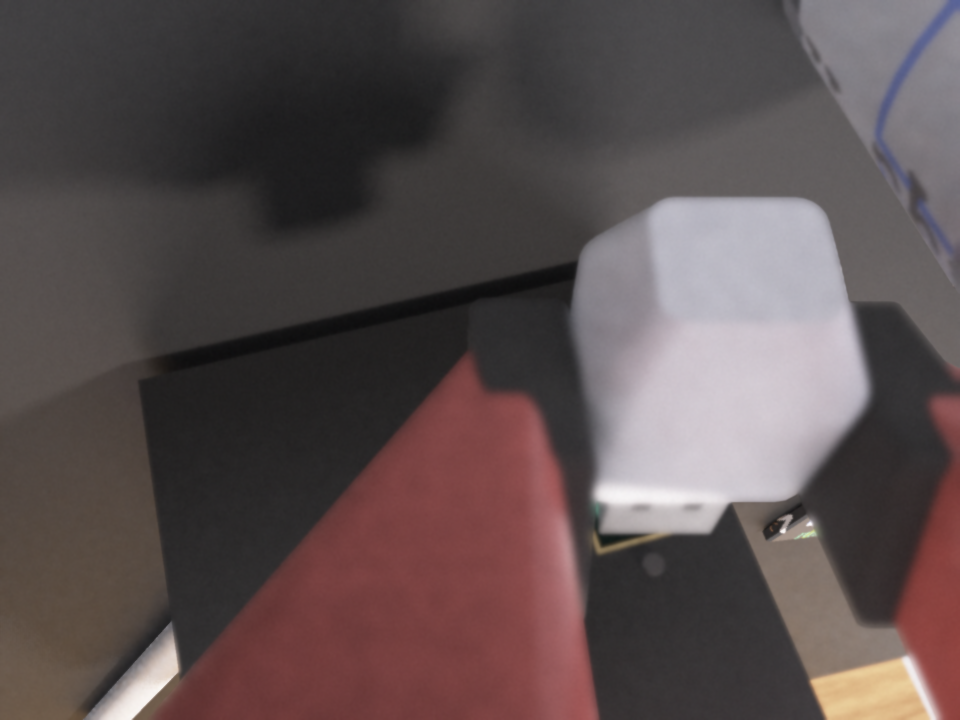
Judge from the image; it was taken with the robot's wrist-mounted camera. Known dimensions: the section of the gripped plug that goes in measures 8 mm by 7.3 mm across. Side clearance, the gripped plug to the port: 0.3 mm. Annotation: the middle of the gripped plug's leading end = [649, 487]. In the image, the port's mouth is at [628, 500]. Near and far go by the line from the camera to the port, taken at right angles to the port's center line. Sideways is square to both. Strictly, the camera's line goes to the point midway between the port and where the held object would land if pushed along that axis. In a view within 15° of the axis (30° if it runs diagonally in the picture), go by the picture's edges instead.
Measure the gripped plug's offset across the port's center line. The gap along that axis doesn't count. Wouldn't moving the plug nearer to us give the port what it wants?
No
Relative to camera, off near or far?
Near
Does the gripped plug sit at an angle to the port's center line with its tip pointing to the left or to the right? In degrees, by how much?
Right, 1°
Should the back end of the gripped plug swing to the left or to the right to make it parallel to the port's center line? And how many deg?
Right, 1°
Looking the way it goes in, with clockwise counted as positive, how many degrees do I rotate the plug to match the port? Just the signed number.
-16
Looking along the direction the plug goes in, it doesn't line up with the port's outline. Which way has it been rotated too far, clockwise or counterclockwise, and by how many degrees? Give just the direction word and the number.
clockwise 16
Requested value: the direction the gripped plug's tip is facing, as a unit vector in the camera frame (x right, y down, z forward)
[-0.01, 0.49, 0.87]
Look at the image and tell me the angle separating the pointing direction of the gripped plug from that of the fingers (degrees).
61°
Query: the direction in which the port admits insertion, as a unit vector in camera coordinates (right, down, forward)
[-0.02, 0.49, 0.87]
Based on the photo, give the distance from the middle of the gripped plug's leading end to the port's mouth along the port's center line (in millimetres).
22 mm
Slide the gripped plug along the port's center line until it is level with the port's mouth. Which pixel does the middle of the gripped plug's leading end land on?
[609, 576]
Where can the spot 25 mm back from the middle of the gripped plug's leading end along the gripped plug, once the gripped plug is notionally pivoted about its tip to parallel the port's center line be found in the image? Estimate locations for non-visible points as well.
[731, 305]
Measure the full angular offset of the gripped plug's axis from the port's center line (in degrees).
1°
